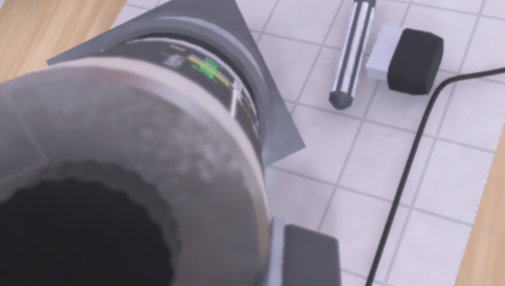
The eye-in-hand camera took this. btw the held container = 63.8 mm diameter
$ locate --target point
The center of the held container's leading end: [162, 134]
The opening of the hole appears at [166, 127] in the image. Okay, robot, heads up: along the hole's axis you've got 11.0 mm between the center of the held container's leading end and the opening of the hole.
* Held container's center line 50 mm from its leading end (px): [138, 173]
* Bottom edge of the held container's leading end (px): [167, 219]
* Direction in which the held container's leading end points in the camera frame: [-0.10, -0.21, 0.97]
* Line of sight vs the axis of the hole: 12°
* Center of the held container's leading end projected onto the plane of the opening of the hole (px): [166, 128]
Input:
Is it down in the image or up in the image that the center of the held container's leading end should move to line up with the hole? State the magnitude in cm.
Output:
Up, 0.04 cm
